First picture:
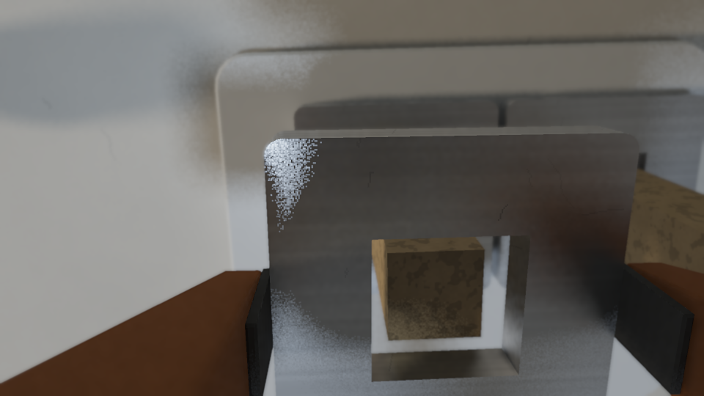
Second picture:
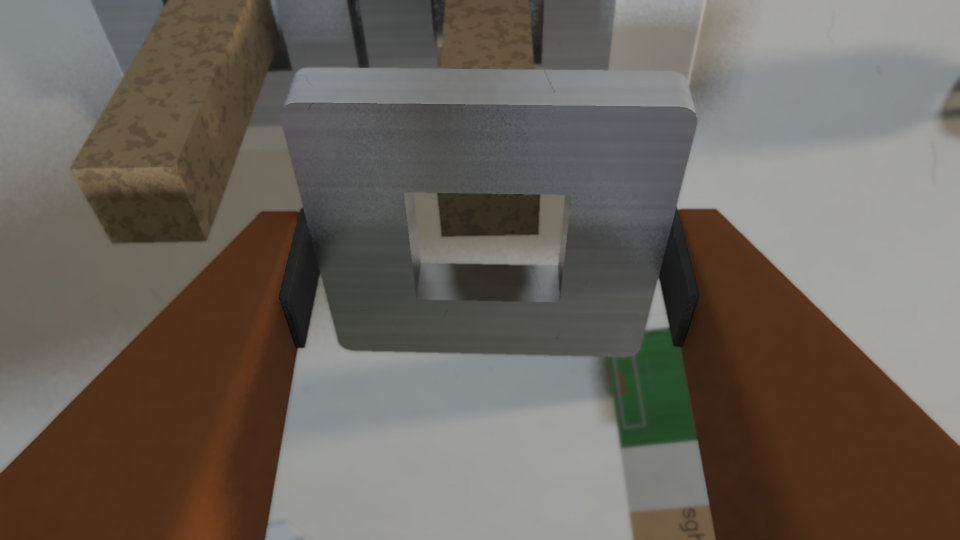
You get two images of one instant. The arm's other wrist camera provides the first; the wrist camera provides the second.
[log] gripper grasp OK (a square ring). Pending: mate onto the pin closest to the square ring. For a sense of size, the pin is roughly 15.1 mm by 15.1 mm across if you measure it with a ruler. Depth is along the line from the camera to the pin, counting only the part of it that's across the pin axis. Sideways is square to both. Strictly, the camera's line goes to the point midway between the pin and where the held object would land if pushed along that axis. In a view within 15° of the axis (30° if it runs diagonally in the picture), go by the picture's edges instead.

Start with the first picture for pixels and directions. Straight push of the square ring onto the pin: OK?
Yes. It's lined up and straight, so slide it straight on.

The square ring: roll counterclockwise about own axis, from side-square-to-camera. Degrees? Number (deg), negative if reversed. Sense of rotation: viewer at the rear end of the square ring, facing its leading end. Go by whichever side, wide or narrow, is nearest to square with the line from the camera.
-27

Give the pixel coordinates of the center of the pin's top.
(435, 296)

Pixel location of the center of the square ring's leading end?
(436, 287)

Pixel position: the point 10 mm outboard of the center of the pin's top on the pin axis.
(448, 327)

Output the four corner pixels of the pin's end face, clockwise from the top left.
(387, 253), (484, 249), (481, 337), (388, 341)

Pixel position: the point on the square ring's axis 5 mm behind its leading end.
(444, 302)

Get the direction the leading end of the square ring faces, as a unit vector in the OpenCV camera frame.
[-0.07, -0.26, 0.96]

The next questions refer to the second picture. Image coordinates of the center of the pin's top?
(488, 199)

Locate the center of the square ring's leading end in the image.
(489, 214)

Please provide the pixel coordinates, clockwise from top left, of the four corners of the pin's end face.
(433, 160), (541, 158), (538, 235), (441, 237)

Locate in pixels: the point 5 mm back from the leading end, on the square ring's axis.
(488, 238)

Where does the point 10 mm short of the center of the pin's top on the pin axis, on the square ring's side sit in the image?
(489, 248)

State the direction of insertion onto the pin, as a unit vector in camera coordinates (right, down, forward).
[0.00, -0.74, 0.67]

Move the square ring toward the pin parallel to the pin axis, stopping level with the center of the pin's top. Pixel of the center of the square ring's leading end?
(489, 209)

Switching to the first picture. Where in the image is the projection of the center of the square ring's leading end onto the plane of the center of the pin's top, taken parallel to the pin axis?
(435, 285)

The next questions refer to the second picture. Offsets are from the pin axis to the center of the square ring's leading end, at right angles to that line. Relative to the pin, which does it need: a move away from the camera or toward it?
toward

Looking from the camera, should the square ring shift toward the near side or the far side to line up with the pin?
Near side
